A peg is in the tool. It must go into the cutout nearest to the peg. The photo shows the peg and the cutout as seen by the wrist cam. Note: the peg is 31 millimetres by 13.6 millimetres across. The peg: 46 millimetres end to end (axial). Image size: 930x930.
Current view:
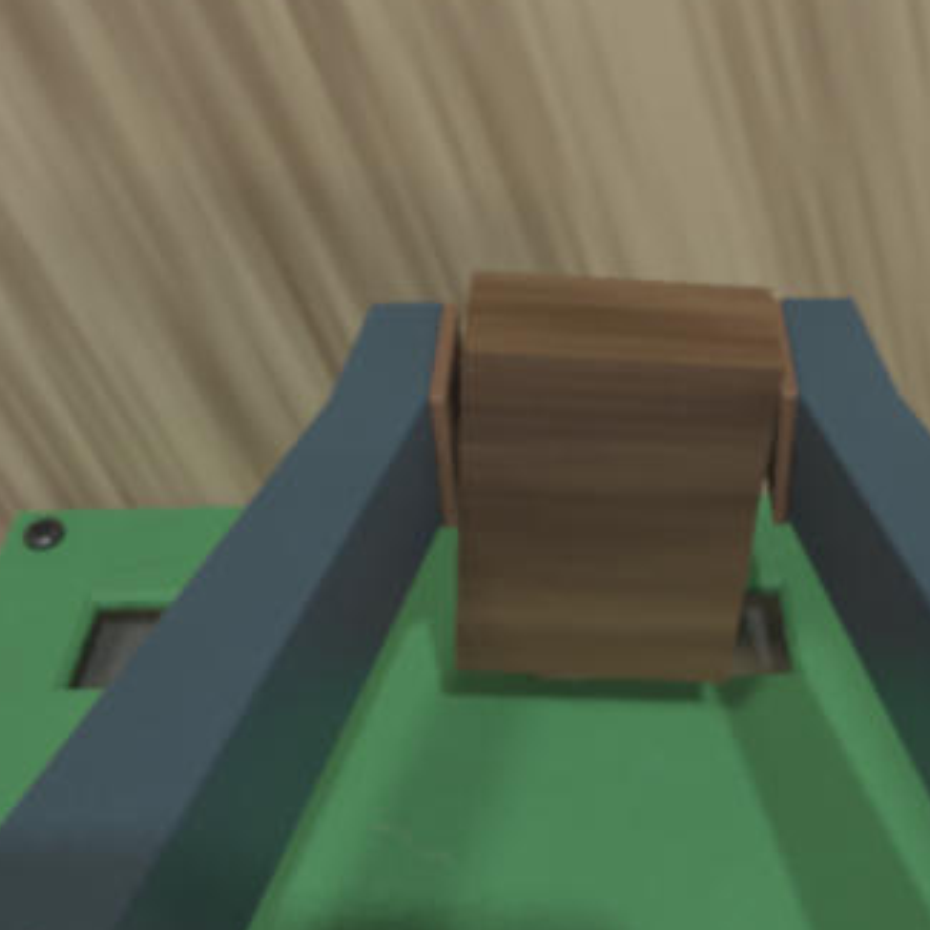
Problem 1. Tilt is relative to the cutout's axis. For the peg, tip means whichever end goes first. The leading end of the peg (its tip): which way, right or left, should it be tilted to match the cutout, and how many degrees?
Right, 5°
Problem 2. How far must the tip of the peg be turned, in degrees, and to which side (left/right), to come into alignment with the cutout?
5 degrees, right
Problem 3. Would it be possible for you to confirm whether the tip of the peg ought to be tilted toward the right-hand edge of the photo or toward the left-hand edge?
It ought to be tilted toward the right-hand edge.
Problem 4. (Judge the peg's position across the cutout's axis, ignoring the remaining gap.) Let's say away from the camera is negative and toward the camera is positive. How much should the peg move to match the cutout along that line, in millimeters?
-11.2 mm
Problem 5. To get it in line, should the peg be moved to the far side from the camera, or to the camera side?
To the far side from the camera, 11.2 mm.
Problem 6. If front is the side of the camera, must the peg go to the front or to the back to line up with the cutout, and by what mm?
To the back, 11.2 mm.
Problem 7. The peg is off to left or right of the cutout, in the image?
Left
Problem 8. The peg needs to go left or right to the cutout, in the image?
Right
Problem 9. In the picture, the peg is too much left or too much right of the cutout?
Too much left
